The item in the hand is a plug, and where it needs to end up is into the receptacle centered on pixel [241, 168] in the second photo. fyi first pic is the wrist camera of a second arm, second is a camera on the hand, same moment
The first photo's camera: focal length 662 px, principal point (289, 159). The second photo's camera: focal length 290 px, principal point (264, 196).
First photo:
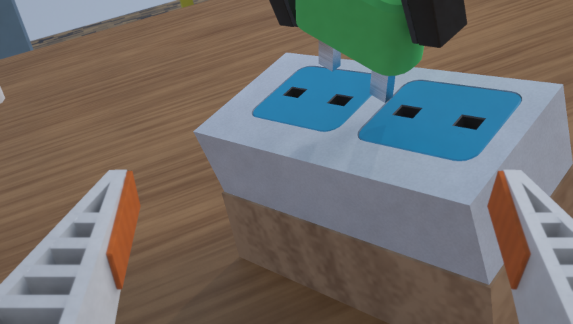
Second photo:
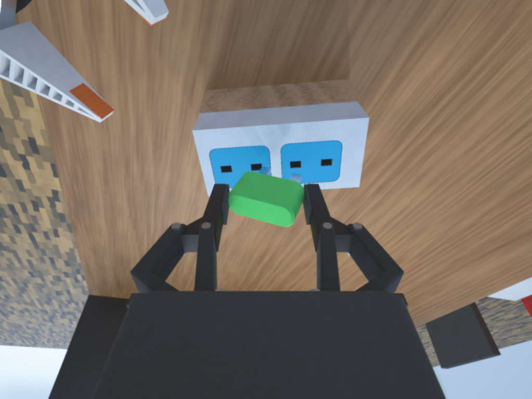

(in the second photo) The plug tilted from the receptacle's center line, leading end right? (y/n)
Yes
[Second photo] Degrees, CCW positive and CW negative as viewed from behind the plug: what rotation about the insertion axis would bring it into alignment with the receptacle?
4°
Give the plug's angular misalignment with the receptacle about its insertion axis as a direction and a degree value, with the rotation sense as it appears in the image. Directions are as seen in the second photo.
clockwise 4 deg
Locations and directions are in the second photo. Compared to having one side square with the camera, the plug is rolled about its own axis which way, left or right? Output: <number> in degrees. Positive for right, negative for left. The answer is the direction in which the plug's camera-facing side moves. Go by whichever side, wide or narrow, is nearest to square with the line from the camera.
-24
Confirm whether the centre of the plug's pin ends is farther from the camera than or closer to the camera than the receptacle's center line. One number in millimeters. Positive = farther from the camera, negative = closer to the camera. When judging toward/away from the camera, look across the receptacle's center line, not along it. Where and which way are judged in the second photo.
-3.2
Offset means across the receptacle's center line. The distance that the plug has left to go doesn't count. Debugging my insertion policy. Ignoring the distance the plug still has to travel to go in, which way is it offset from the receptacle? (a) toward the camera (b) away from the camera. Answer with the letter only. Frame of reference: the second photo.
a
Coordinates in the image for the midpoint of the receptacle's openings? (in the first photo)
(436, 116)
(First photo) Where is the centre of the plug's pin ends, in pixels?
(354, 80)
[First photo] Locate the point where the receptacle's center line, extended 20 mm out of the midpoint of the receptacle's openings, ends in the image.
(422, 61)
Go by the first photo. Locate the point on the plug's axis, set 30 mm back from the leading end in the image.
(359, 4)
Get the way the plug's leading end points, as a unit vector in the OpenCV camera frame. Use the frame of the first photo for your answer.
[0.03, 0.65, 0.76]
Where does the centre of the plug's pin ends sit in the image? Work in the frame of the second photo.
(282, 172)
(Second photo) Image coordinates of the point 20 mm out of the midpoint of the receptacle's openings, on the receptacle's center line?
(239, 183)
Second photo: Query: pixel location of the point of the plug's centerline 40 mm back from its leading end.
(259, 208)
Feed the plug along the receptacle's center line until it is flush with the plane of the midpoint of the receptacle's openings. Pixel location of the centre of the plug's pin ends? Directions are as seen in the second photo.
(281, 165)
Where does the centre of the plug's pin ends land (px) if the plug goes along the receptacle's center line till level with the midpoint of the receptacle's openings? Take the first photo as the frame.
(362, 104)
